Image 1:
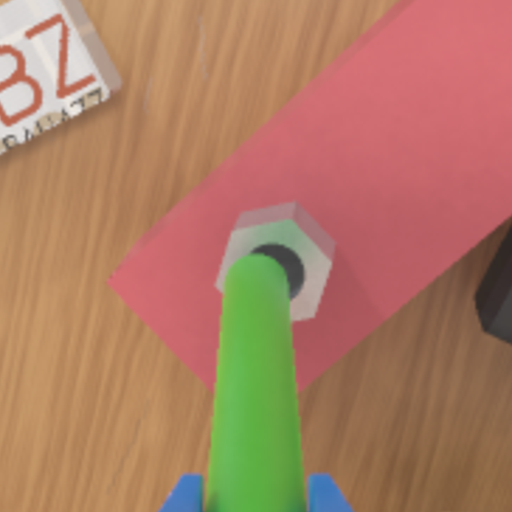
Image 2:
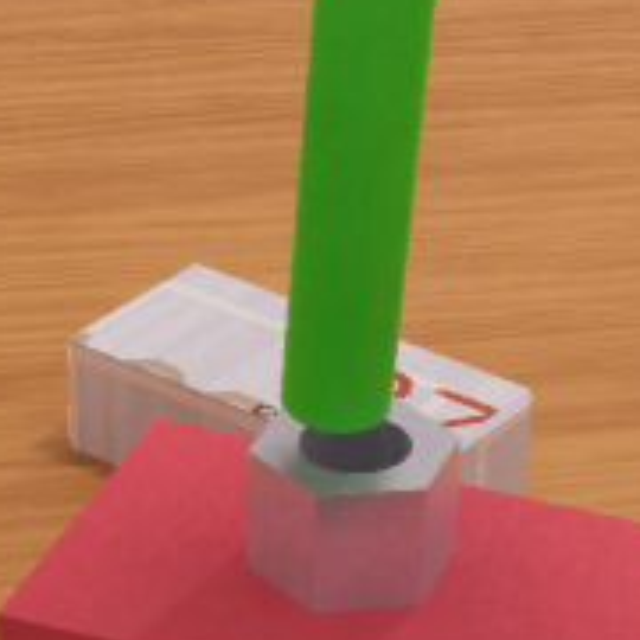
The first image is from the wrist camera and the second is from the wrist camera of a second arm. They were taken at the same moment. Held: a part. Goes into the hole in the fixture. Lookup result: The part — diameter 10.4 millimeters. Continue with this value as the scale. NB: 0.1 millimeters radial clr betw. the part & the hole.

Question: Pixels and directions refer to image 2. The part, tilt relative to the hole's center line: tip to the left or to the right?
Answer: left
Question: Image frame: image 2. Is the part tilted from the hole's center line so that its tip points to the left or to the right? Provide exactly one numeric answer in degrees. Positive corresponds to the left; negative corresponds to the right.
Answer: +3
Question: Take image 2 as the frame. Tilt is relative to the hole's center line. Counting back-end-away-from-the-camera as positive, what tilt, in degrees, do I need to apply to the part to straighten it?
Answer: 5 degrees
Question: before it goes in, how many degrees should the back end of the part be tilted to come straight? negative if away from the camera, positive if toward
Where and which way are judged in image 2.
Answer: -5°
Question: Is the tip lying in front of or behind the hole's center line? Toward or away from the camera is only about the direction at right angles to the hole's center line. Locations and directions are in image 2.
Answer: behind
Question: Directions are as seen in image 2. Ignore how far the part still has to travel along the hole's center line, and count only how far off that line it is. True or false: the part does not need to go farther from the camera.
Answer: True
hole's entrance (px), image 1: (273, 274)
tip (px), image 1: (255, 284)
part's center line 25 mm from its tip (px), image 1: (255, 332)
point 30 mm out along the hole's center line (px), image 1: (254, 332)
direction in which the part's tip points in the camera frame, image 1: [0.00, -0.26, 0.97]
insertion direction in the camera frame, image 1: [0.10, -0.27, 0.96]
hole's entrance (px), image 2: (355, 443)
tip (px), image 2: (335, 399)
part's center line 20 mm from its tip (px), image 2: (353, 215)
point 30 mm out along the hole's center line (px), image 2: (364, 149)
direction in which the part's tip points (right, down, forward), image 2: [-0.10, 0.77, 0.63]
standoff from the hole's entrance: 3.5 mm
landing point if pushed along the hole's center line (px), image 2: (334, 432)
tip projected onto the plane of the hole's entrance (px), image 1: (258, 278)
